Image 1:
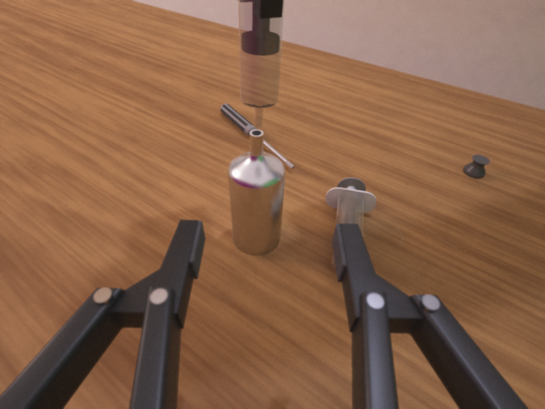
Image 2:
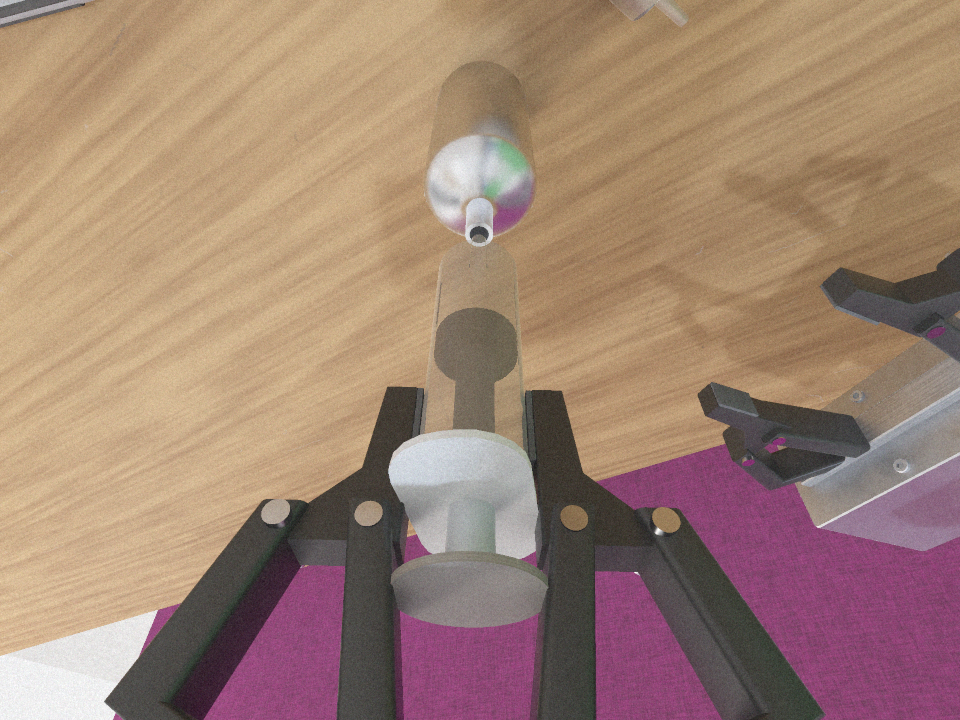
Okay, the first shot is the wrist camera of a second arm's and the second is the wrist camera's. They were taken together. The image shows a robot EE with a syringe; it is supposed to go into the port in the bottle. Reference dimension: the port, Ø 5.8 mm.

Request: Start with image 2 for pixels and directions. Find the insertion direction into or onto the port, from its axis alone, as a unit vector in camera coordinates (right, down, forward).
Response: [0.01, -0.72, 0.70]

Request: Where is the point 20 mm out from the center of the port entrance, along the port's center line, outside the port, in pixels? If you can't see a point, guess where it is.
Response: [478, 275]

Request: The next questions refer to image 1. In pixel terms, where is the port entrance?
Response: [256, 132]

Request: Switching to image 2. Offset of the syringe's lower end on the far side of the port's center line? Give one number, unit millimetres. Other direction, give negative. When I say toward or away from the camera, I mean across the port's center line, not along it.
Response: -1.3

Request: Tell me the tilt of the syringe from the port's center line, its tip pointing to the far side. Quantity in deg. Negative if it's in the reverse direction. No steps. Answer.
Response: 1.2

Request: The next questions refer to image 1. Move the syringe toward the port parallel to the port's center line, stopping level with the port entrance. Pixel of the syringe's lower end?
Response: [258, 132]

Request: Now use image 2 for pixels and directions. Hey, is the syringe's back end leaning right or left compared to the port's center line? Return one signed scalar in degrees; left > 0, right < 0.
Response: 0.2

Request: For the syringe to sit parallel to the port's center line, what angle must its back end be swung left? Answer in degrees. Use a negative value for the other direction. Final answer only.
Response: -0.2

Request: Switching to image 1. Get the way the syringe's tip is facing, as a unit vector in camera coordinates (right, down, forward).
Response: [-0.05, 0.73, 0.68]

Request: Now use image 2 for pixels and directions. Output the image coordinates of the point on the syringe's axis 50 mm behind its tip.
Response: [475, 361]

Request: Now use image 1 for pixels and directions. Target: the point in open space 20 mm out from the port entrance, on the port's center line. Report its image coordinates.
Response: [256, 101]

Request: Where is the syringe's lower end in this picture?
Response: [258, 125]

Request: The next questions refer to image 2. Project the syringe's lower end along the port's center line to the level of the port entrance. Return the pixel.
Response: [479, 230]

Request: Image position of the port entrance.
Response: [479, 234]

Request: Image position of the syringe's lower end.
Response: [478, 240]

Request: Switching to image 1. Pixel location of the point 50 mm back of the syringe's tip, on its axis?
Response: [260, 32]

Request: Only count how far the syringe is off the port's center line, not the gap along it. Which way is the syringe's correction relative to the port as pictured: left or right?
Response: Left
